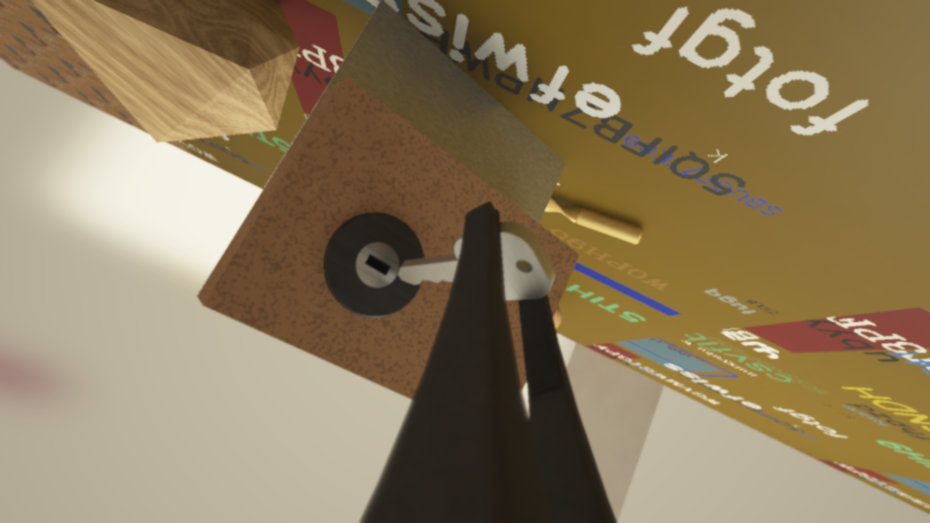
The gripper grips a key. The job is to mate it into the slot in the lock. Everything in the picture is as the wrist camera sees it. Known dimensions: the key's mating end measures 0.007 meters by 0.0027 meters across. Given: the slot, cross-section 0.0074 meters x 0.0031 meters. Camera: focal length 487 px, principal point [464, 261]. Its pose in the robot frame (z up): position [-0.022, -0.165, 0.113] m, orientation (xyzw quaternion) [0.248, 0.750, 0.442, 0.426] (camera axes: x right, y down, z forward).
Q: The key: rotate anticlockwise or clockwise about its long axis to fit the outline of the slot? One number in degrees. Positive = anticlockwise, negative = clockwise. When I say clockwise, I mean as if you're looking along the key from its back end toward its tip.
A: +17
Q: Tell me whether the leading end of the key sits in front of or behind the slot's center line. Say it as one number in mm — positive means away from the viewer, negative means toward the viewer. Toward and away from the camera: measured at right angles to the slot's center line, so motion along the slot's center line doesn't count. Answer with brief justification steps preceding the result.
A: Tip at [402, 273], slot at [378, 264]
Gap along the axis ≈ 6.7 mm
Pushed straight in, it lands at [392, 273]
Its miss has a component of 15.2 px away from the viewer
Scale that way ≈ 3.27 px/mm
Offset = 15.2 / 3.27 = 4.6 mm
Answer: +4.6
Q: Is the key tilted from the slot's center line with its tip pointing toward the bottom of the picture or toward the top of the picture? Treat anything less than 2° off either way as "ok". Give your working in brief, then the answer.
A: Tip at [402, 273]
30 mm back along its center line: [489, 264]
If it were straight, that would be at [455, 277]
The difference has a component of 14.5 px toward the top of the picture
At about 4.29 px/mm, that's 14.5 / 4.29 = 3.4 mm
Its back end leans asin(3.4 / 30) = 7° that way, so its tip points toward the bottom of the picture
Answer: Down
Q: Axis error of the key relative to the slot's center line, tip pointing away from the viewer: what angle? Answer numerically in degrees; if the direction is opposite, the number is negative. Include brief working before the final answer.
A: Tip at [402, 273]
30 mm back along its center line: [489, 264]
If it were straight, that would be at [455, 277]
The difference has a component of 37.8 px away from the viewer
At about 3.64 px/mm, that's 37.8 / 3.64 = 10.4 mm
Its back end leans asin(10.4 / 30) = 20° that way, so its tip points toward the viewer
Answer: -20
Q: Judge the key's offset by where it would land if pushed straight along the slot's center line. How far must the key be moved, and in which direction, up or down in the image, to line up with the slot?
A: 2.2 mm up
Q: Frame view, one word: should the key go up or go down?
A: up
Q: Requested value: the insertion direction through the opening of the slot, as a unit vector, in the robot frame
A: [1.00, 0.00, 0.00]
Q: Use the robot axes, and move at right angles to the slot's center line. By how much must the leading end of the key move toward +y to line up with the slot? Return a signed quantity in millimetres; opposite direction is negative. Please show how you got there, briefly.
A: Move toward the bottom of the picture ≈ -2.2 mm, along [0.00, 0.44, 0.90]
Move away from the viewer ≈ -4.7 mm, along [0.00, 0.90, -0.44]
y: -2.2 × 0.44 + -4.7 × 0.9 = -5.2 mm
Answer: -5.2
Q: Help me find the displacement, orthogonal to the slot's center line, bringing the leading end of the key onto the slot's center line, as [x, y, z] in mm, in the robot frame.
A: [0.0, -5.1, 0.1]
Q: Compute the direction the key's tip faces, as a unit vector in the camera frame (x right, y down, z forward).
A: [-0.78, 0.09, 0.62]
